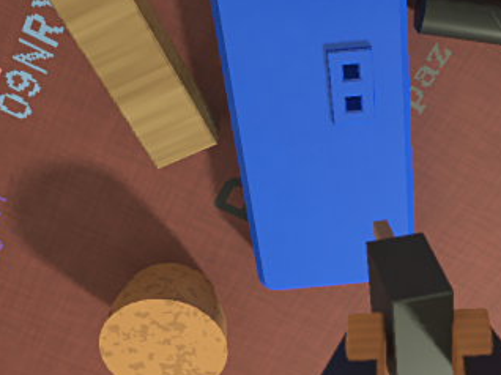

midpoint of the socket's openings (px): [352, 88]
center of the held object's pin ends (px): [381, 247]
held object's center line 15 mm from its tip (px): [403, 296]
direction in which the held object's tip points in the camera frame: [-0.22, -0.59, 0.78]
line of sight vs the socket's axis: 23 degrees
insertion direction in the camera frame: [-0.07, -0.62, 0.78]
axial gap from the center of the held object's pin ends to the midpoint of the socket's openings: 76.1 mm
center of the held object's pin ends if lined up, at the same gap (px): [375, 269]
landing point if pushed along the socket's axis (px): [356, 70]
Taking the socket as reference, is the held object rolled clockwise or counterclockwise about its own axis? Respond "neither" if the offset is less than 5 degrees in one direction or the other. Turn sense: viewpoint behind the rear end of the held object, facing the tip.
neither
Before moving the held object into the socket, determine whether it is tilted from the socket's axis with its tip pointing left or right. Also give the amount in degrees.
9 degrees left
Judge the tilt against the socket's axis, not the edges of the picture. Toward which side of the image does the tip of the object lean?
Left
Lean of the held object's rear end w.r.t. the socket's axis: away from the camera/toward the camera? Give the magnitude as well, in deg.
1 degree toward
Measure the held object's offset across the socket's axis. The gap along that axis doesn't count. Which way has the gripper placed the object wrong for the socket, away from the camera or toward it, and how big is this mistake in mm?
Toward the camera, 4.4 mm.
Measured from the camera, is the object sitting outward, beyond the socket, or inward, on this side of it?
Inward
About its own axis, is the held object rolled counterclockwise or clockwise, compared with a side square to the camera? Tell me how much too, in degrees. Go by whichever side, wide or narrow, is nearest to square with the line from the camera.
17 degrees clockwise
